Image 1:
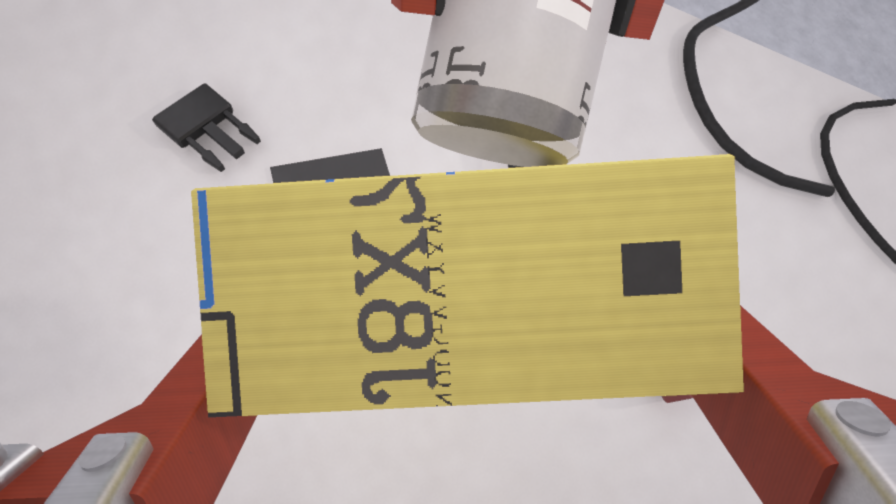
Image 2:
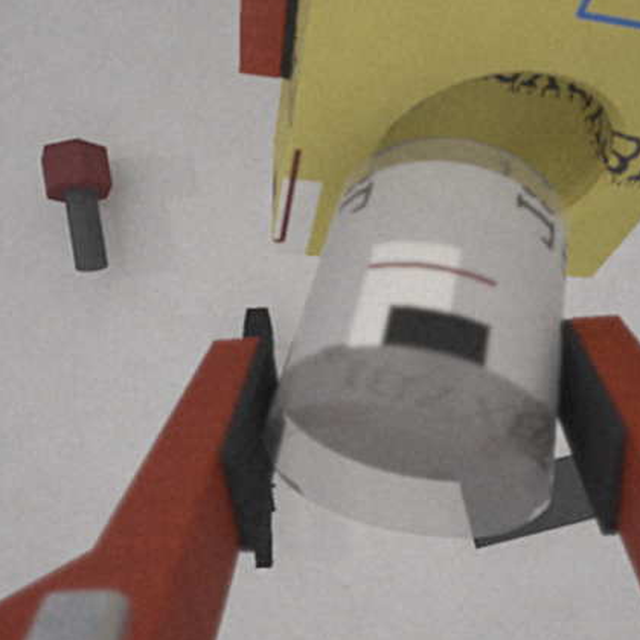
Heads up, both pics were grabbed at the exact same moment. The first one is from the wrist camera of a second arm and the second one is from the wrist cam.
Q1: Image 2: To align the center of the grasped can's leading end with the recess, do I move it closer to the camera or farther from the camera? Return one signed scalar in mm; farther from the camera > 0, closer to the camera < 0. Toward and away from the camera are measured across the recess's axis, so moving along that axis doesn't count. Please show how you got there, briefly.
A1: Image 2: leading end at (452, 219), recess at (495, 176)
Image 1: leading end at (492, 148), recess at (453, 198)
Let g be the gap along the axis, d the offset away from image 2's camera, and s the offset to the right in image 2
s ≈ -8.4 mm
In image 2 it looks 5.2 mm out along the axis: 0.76 g + 0.65 d + 0.03 s = 5.2
In image 1 it looks 10.7 mm out along the axis: 1.0 g - 0.08 d + 0.04 s = 10.7
Solving: g = 10.7 mm, d = -4.1 mm
=> +4.1

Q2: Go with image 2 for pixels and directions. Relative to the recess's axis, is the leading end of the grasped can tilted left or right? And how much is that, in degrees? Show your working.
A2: Leading end at (452, 219)
30 mm back along its center line: (423, 370)
If it were straight, that would be at (476, 380)
The difference has a component of 49.6 px left
At about 6.9 px/mm, that's 49.6 / 6.9 = 7.2 mm
Its back end leans asin(7.2 / 30) = 14° that way, so its leading end points right
=> right, 14°

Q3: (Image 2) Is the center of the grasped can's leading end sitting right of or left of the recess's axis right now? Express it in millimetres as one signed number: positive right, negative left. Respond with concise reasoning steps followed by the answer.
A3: Leading end at (452, 219), recess at (495, 176)
Gap along the axis ≈ 10.7 mm
Pushed straight in, it lands at (445, 171)
Its miss has a component of 48.2 px left
Scale that way ≈ 5.72 px/mm
Offset = 48.2 / 5.72 = 8.4 mm
=> -8.4

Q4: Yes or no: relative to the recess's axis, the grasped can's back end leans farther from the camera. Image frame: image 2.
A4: no
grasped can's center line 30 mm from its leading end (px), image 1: (521, 15)
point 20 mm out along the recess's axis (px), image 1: (448, 109)
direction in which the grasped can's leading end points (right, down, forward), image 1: [-0.21, 0.98, 0.05]
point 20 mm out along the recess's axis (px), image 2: (513, 268)
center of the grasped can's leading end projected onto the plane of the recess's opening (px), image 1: (494, 196)
